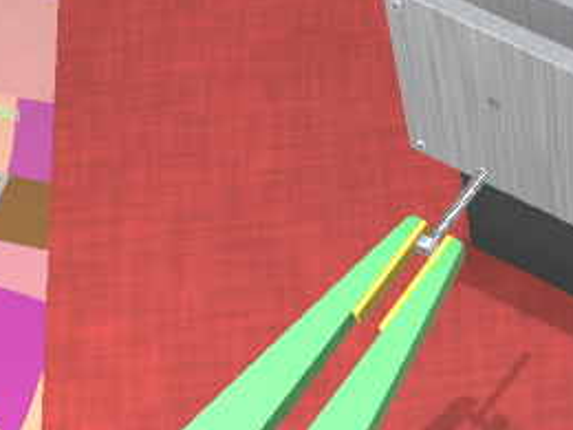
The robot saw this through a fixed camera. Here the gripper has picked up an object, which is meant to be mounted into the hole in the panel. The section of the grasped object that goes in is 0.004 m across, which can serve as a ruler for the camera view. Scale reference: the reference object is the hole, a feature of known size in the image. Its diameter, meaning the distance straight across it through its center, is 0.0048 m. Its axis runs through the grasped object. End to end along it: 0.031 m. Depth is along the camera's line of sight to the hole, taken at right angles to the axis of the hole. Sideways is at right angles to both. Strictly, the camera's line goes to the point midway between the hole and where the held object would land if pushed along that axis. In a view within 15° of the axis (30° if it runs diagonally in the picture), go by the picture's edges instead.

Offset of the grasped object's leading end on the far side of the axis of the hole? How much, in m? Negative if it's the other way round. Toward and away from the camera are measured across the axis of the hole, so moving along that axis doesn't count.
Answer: 0.007
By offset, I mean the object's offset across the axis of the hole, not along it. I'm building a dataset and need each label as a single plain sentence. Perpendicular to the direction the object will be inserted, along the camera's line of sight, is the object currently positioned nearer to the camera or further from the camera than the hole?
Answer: It is positioned further from the camera.
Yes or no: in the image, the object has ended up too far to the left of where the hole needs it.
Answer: No
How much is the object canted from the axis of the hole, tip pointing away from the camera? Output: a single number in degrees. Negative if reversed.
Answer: -7.3
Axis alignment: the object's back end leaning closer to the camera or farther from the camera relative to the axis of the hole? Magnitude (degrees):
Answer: farther, 7.3°
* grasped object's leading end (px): (484,171)
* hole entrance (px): (493,103)
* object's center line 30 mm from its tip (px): (427,248)
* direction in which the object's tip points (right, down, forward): [0.54, -0.78, 0.31]
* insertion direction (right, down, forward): [0.49, -0.76, 0.43]
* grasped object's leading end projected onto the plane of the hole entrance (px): (513,132)
